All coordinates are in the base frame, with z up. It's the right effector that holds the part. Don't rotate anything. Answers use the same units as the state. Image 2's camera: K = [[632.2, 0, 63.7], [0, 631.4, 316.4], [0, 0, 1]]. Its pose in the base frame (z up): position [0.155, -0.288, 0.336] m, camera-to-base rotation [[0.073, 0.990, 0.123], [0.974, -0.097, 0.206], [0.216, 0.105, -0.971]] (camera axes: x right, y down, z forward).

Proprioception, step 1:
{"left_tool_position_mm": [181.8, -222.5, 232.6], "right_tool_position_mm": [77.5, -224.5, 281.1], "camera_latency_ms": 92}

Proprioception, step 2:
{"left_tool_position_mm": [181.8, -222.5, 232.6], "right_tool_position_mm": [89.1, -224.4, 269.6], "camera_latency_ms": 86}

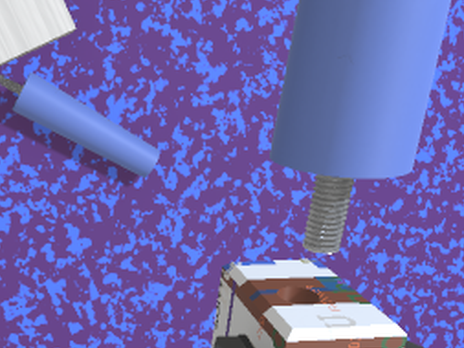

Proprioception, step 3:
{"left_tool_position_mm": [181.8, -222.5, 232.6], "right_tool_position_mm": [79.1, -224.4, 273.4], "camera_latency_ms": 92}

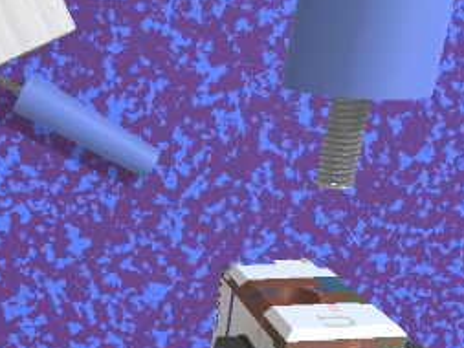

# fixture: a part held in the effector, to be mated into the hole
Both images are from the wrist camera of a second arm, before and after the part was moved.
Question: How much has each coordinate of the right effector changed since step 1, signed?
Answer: [1.6, 0.1, -7.7]
